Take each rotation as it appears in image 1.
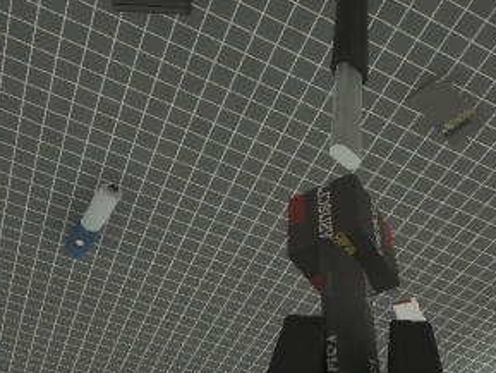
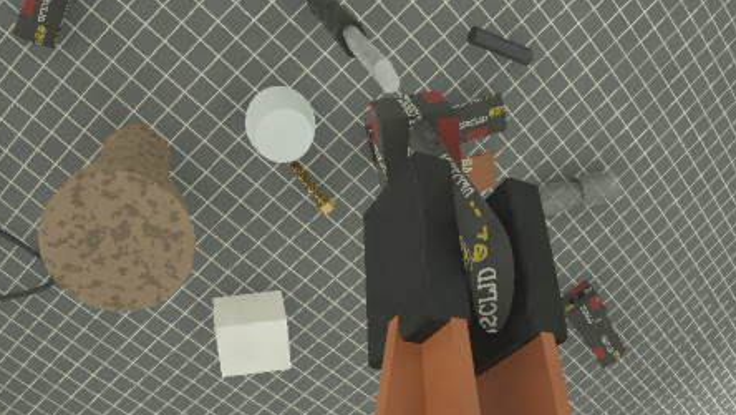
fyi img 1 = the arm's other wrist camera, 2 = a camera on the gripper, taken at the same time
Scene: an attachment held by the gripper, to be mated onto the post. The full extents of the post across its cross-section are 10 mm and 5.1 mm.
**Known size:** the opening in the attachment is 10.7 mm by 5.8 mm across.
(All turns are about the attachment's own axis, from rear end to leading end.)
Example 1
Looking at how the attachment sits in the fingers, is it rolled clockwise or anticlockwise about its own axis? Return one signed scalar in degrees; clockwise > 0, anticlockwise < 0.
-27

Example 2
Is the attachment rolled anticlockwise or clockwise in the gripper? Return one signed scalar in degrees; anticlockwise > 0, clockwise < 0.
27

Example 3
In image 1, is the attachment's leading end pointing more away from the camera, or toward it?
Away
